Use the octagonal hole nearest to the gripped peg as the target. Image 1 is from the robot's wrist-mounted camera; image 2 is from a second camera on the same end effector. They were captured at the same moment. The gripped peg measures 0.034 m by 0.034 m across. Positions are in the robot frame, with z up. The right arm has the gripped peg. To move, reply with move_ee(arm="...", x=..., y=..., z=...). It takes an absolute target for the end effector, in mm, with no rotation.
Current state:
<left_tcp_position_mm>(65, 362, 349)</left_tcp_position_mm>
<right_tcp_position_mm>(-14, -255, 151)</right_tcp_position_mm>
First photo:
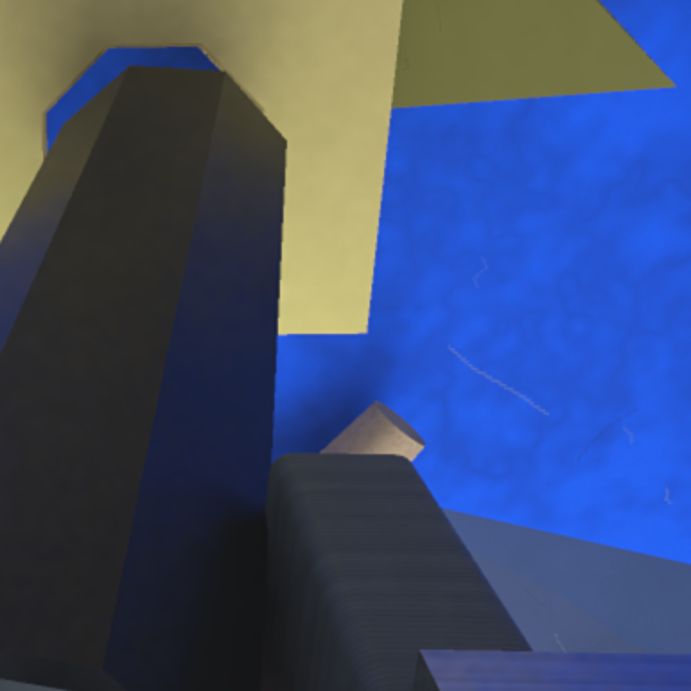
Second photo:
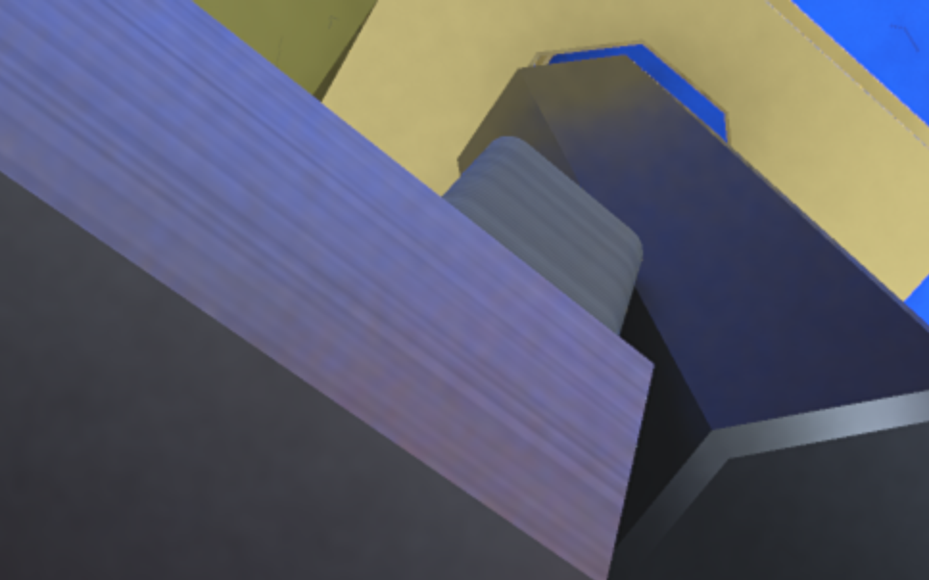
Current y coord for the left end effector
362
